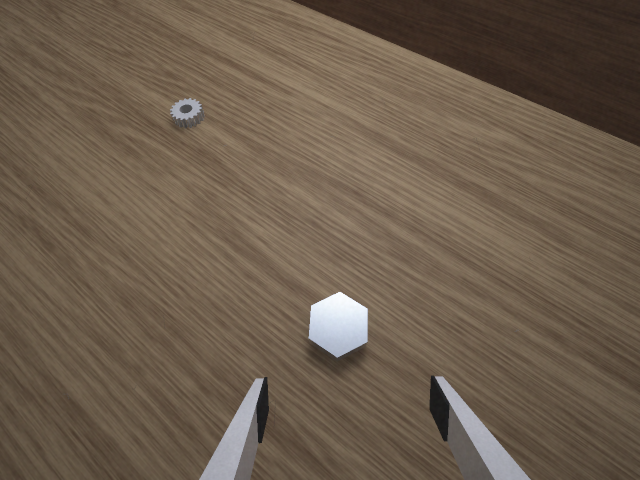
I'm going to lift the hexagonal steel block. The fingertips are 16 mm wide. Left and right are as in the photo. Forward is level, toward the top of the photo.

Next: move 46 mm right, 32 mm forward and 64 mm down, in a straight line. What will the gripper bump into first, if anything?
The hexagonal steel block
